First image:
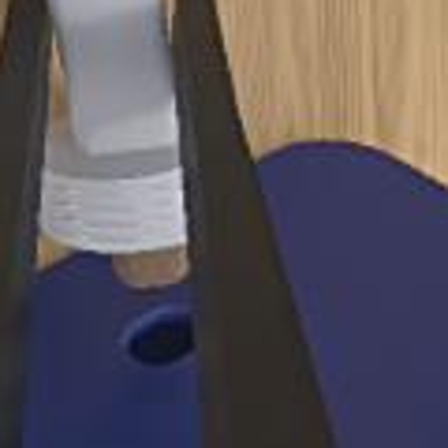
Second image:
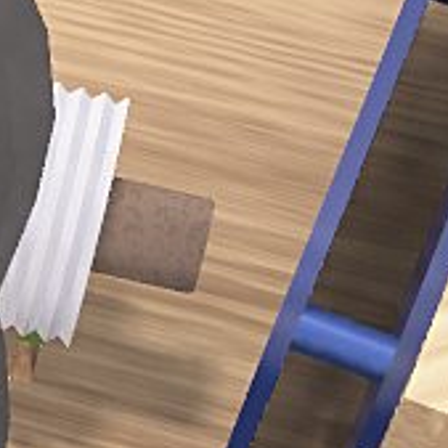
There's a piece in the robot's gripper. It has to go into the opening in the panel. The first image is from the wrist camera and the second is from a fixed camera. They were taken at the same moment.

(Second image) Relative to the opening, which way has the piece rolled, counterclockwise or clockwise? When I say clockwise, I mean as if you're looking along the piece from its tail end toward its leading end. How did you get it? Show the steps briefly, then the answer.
Across its leading end, its midline runs from (192, 291) to (214, 202)
Matched to the opening, that would run from (195, 286) to (211, 207)
So it's rolled about 38° clockwise
=> clockwise

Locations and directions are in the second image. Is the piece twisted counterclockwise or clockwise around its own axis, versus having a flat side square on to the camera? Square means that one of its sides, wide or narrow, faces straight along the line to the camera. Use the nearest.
clockwise

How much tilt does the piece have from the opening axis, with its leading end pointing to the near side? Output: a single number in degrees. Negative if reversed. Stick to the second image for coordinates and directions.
-5

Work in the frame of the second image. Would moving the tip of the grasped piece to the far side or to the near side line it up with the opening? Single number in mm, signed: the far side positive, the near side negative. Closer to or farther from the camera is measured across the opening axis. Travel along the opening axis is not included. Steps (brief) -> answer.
The second image: leading end at (203, 247), opening at (298, 271)
The first image: leading end at (153, 265), opening at (165, 334)
Let g be the gap along the axis, d the offset away from the second image's camera, and s the offset downward in the second image
s ≈ 1.2 mm
In the second image it looks 10.6 mm out along the axis: 1.0 g - 0.01 d = 10.6
In the first image it looks 9.2 mm out along the axis: 0.73 g + 0.67 d - 0.12 s = 9.2
Solving: g = 10.6 mm, d = 2.4 mm
=> -2.4

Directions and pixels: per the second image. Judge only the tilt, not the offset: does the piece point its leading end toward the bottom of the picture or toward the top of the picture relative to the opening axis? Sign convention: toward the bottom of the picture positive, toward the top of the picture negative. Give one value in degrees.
-8

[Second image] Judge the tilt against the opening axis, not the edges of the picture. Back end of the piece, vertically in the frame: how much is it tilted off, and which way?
8°, down
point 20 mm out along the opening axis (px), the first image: (164, 221)
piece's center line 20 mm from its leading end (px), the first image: (134, 158)
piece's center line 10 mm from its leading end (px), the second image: (114, 226)
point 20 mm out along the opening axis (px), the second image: (127, 206)
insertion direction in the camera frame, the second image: [0.90, 0.36, -0.23]
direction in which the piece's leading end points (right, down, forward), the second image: [0.96, 0.23, -0.15]
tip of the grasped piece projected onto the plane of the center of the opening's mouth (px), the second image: (294, 281)
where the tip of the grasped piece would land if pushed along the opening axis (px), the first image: (154, 324)
